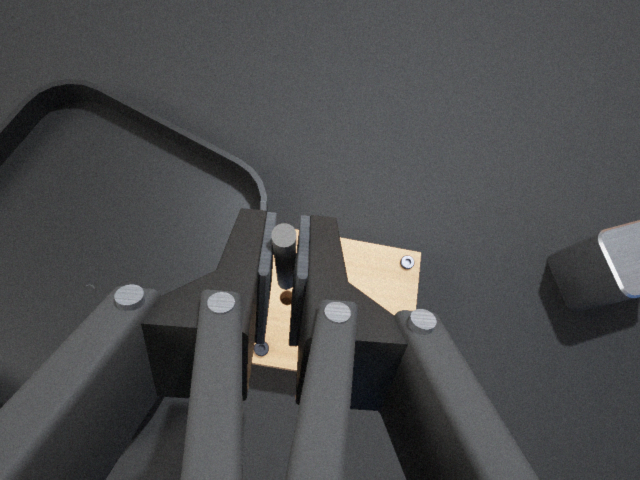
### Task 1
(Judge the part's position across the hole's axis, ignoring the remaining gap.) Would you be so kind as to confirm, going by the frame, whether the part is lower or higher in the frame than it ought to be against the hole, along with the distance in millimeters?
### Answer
Lower, 3.3 mm

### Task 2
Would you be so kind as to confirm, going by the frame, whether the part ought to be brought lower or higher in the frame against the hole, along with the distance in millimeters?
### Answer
Higher, 3.3 mm

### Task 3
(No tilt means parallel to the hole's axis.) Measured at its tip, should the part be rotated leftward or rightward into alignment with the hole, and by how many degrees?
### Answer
Leftward, 2°

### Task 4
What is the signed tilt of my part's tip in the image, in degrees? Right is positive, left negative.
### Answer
2°

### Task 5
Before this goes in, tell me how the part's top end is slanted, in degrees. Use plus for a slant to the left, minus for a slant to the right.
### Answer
+2°

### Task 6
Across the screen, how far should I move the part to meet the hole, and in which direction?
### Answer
1.6 mm to the right

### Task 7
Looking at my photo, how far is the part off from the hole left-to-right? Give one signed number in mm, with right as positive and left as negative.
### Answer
-1.6 mm
